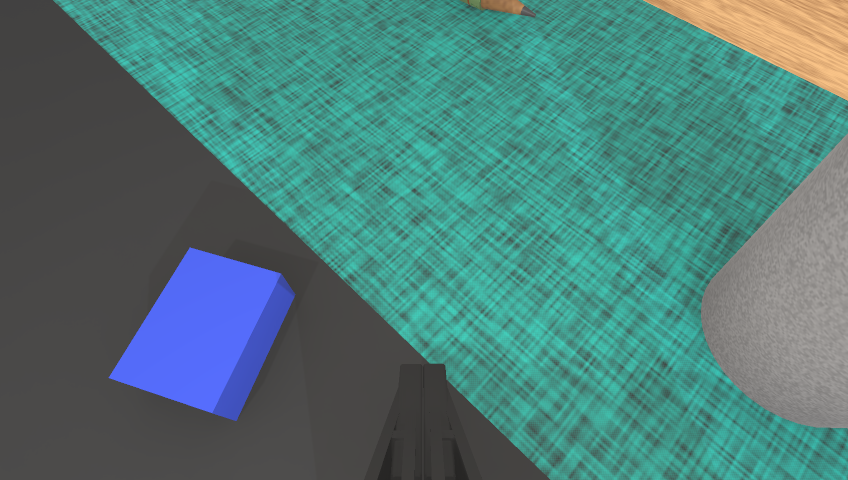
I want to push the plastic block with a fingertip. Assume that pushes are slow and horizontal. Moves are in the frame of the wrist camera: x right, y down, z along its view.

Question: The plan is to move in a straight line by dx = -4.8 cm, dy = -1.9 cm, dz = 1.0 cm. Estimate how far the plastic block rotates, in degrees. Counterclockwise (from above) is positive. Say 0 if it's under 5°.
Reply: 13
